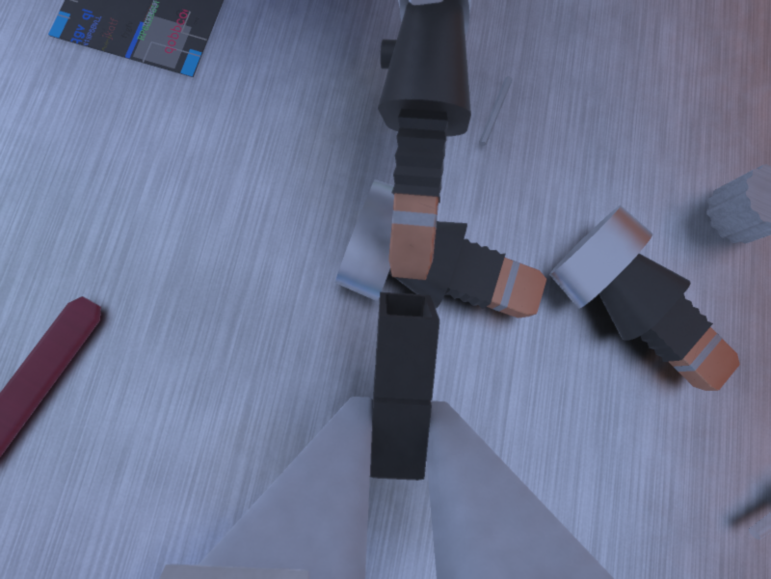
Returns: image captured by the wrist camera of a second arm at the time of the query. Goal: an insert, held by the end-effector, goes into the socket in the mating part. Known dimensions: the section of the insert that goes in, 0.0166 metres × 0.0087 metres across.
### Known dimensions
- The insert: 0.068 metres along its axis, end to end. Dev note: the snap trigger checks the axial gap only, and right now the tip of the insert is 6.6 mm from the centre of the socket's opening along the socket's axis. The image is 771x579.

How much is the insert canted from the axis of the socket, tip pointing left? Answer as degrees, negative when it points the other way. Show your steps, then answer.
Tip at [410, 275]
50 mm back along its center line: [433, 32]
If it were straight, that would be at [431, 22]
The difference has a component of 3.3 px right
At about 5.04 px/mm, that's 3.3 / 5.04 = 0.7 mm
Its tail end leans asin(0.7 / 50) = 1° that way, so its tip points left
Answer: 1
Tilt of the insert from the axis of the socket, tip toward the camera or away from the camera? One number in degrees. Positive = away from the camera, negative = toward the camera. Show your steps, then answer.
If it were straight, the insert would be seen about 78° from end-on
It's seen about 85° from end-on
Its tail end leans 85 - 78 = 7° away from the camera, so its tip points toward the camera
Answer: -7
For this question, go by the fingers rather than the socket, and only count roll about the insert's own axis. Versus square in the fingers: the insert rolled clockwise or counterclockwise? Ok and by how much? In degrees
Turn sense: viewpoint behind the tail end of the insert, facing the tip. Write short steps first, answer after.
Across its tip, its midline runs from [395, 273] to [426, 276]
Square in the fingers, that would run from [395, 273] to [426, 276]
So it's rolled about 0°
Answer: 0°
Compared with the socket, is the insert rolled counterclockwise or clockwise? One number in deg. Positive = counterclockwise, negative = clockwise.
-8
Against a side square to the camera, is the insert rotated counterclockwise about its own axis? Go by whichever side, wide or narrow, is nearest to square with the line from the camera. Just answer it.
no
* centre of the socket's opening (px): [407, 304]
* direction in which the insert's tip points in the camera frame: [-0.09, 0.99, 0.13]
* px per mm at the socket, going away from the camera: 1.2
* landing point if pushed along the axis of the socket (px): [408, 304]
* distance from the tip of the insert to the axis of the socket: 0.4 mm
